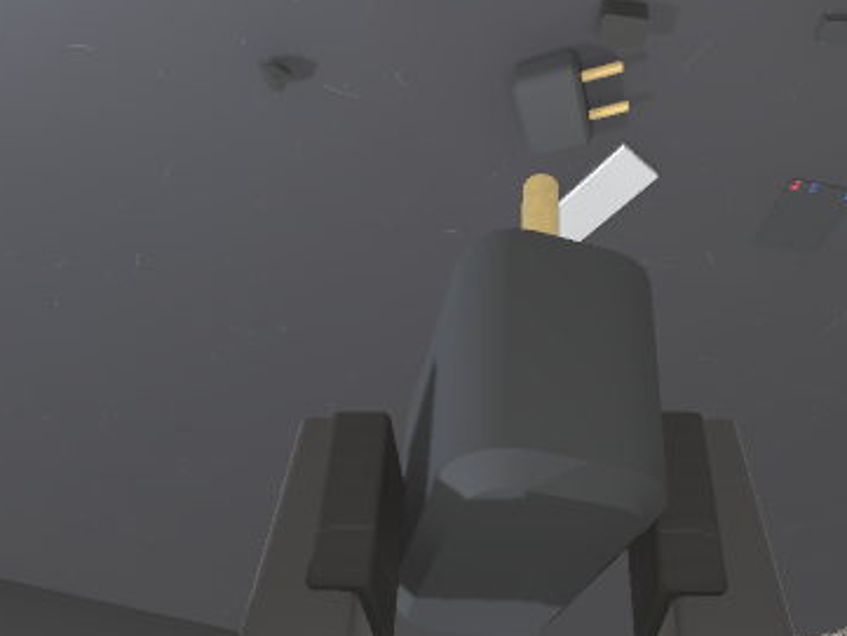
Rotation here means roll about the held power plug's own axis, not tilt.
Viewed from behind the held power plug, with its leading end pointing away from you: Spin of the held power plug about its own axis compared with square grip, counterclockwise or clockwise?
clockwise
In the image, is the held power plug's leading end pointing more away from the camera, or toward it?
away
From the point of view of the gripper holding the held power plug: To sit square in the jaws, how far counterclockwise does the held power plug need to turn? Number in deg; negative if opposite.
17
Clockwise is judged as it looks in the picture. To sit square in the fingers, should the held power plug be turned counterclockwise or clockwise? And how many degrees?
counterclockwise, 17°
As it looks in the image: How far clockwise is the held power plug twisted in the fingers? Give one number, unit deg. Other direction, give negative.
17
